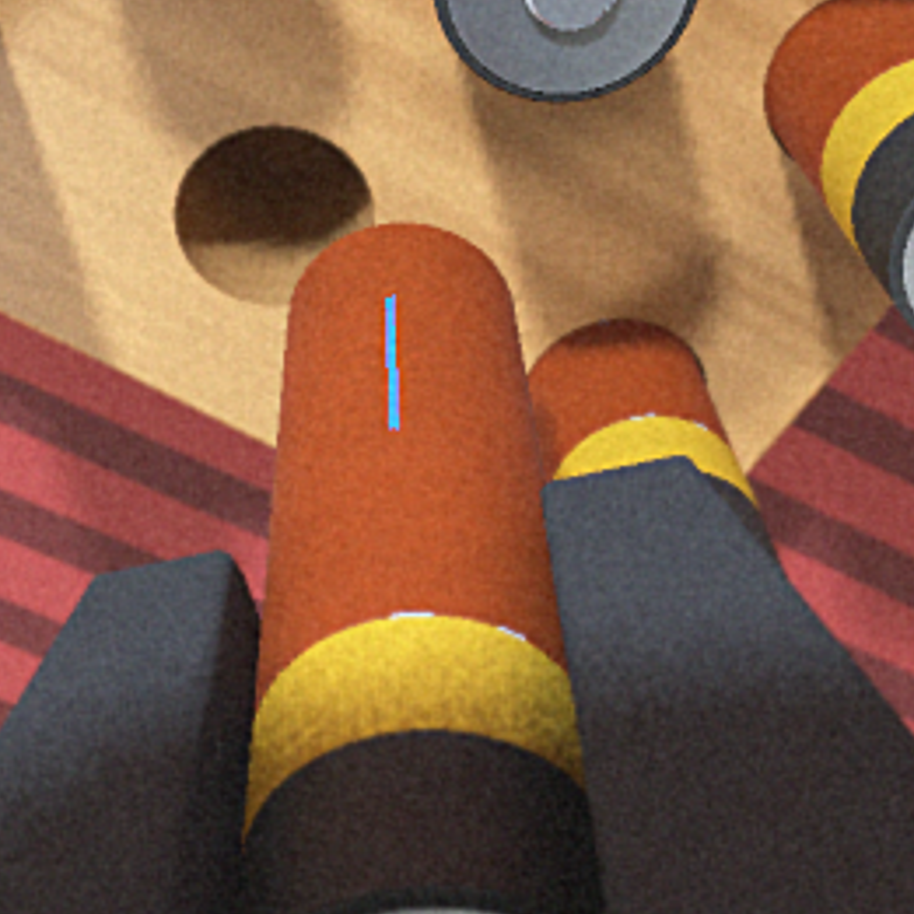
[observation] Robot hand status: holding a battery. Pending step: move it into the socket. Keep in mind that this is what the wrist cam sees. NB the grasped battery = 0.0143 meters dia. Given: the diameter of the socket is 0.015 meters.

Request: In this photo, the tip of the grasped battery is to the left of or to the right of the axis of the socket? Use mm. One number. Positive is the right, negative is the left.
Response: 8

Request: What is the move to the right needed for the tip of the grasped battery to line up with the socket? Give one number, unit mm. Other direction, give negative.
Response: -8

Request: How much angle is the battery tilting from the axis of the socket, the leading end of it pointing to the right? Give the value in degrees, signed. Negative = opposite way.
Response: 2

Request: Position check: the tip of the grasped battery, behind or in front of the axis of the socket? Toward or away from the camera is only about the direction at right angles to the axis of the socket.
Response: In front

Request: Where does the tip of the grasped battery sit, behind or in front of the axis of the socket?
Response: In front
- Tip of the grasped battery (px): (401, 321)
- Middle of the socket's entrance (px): (274, 218)
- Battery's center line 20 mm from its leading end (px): (410, 514)
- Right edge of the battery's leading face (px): (515, 320)
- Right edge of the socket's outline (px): (374, 215)
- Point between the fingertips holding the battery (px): (420, 633)
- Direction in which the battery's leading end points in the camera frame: [0.00, -0.44, 0.90]
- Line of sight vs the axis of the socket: 26 degrees
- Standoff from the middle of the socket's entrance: 20 mm
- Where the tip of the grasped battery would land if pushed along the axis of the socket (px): (387, 189)
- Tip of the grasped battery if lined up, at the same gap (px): (268, 354)
